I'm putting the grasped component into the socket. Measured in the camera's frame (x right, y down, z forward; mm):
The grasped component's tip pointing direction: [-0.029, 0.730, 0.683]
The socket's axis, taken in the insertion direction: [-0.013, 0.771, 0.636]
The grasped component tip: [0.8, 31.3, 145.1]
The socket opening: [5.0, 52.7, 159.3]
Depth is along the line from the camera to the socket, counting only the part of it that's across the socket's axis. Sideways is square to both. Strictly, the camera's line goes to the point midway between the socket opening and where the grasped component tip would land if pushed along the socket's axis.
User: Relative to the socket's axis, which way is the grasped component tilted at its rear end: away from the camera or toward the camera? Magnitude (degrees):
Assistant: toward, 3°

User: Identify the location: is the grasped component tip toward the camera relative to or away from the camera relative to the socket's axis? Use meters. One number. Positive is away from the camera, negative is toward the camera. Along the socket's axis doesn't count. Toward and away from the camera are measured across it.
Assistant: 0.0024

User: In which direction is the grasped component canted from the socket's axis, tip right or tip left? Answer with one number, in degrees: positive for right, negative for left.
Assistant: -1

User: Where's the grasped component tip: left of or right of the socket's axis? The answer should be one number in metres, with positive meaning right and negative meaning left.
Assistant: -0.0047
